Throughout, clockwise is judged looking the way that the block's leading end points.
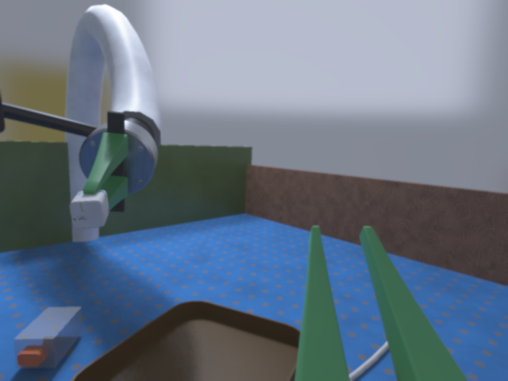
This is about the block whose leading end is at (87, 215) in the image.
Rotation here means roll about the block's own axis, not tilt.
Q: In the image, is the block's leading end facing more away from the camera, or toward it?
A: Toward

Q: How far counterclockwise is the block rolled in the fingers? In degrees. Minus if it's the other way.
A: -6
